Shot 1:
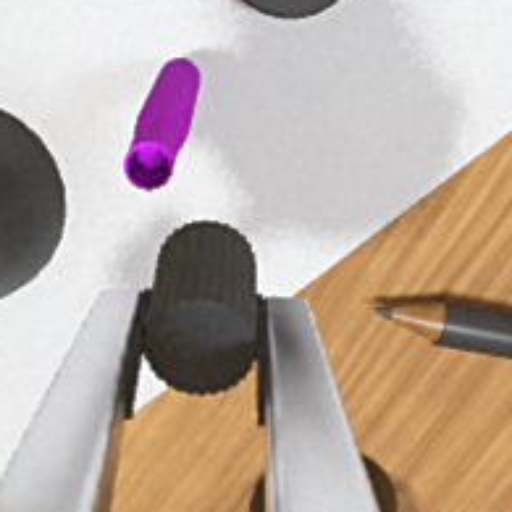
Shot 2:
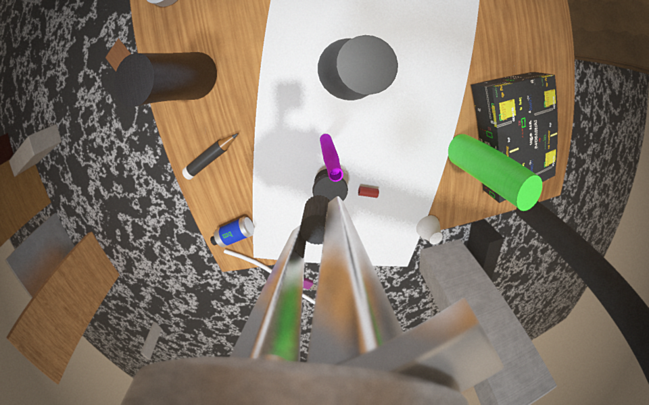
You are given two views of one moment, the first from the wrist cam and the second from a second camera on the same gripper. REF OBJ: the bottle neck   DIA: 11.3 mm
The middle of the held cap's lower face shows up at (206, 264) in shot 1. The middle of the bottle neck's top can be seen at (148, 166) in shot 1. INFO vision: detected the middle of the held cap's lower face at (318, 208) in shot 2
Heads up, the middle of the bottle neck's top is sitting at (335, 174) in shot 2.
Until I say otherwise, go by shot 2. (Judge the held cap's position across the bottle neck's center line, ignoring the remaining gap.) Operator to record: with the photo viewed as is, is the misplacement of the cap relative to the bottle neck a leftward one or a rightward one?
Leftward
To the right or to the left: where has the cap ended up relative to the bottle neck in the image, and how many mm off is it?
To the left, 15.4 mm
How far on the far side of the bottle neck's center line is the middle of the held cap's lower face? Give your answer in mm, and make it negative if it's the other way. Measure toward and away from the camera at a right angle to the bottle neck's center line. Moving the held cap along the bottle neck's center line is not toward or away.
2.1
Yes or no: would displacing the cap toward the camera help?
Yes
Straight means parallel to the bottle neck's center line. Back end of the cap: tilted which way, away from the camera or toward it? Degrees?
Toward the camera, 6°
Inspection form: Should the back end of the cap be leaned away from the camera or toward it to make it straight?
The back end should be leaned 6° away from the camera.
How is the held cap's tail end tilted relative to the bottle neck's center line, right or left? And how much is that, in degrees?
3° left
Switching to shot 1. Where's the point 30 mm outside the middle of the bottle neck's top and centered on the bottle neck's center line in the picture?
(134, 207)
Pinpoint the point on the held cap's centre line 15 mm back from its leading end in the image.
(203, 307)
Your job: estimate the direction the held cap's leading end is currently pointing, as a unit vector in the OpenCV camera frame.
[0.00, -0.44, 0.90]
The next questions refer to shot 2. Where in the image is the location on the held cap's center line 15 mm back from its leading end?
(317, 219)
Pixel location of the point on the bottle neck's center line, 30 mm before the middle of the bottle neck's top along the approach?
(340, 191)
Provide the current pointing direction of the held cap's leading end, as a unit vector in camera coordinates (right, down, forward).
[0.00, -0.39, 0.92]
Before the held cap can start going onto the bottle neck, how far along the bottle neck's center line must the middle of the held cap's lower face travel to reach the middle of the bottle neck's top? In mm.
43.0 mm
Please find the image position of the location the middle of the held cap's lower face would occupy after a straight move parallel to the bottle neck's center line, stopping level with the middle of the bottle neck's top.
(316, 180)
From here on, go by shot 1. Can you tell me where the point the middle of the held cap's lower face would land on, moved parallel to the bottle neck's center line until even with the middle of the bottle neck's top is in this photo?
(212, 195)
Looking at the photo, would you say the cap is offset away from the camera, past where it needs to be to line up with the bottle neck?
Yes
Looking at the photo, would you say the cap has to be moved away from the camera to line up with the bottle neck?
No
